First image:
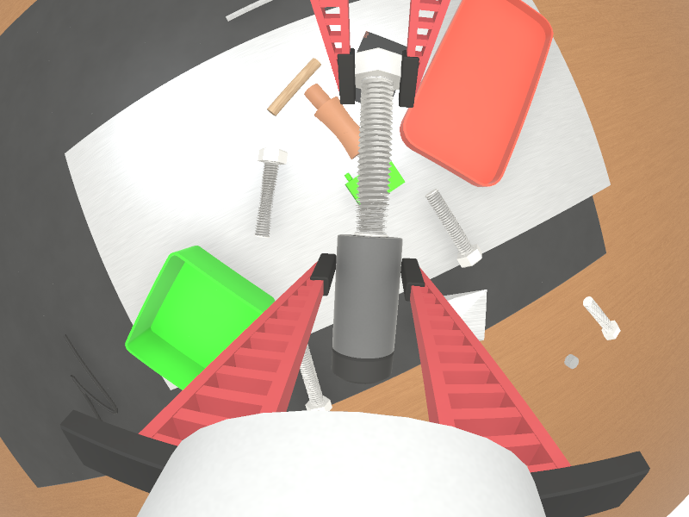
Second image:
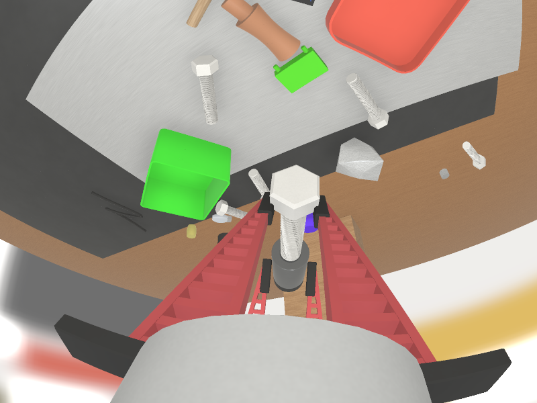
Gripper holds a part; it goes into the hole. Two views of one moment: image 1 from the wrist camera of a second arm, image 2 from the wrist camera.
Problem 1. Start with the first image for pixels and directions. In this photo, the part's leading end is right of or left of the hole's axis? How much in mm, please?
0 mm

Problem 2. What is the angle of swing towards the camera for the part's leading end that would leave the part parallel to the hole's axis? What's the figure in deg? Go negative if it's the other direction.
0

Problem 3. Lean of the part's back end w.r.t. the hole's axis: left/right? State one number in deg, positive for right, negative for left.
0
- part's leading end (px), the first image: x=370, y=236
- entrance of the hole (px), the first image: x=370, y=236
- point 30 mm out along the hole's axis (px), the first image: x=373, y=171
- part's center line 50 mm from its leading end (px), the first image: x=375, y=128
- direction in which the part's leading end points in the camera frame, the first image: [-0.05, 0.99, 0.11]
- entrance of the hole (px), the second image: x=290, y=252
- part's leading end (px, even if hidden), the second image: x=290, y=252
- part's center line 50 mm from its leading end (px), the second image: x=293, y=220
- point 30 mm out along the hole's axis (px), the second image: x=291, y=234
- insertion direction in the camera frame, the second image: [0.06, 0.55, 0.83]
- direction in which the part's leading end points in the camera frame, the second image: [0.05, 0.55, 0.83]
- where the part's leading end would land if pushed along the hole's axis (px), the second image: x=290, y=252
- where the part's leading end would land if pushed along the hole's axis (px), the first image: x=370, y=236
